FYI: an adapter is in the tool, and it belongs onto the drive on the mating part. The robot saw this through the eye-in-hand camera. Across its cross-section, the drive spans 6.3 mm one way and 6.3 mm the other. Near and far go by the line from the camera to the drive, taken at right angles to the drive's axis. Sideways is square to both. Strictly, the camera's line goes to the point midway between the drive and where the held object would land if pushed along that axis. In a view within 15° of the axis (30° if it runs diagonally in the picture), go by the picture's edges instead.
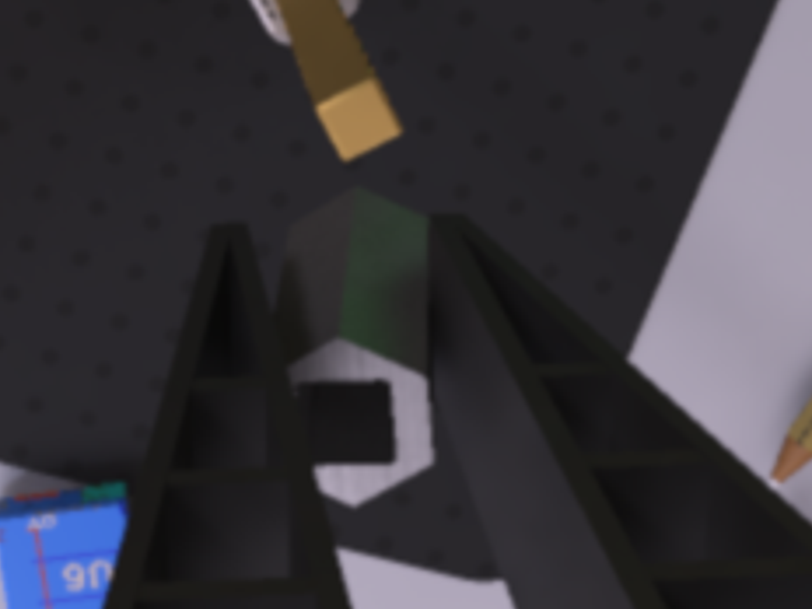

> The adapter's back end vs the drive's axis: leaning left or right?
Left
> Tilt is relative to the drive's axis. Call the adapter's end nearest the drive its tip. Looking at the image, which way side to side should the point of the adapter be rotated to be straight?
Left
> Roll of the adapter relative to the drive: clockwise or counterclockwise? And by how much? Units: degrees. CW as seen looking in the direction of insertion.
Clockwise, 22°
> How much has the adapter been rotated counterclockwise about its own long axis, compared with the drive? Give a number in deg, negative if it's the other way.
-22
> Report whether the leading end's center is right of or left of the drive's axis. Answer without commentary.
Left
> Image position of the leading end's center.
(362, 258)
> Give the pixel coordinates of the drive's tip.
(360, 120)
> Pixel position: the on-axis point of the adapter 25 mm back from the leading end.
(348, 397)
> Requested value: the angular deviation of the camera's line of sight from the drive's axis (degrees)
22°
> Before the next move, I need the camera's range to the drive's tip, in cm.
19.9 cm
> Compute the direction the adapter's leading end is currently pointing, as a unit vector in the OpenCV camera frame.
[0.19, -0.33, 0.92]
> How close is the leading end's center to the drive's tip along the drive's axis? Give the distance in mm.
28 mm
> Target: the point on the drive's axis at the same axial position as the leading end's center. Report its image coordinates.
(410, 236)
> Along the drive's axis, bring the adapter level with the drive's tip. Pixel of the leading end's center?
(318, 139)
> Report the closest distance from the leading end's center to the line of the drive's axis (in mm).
4 mm
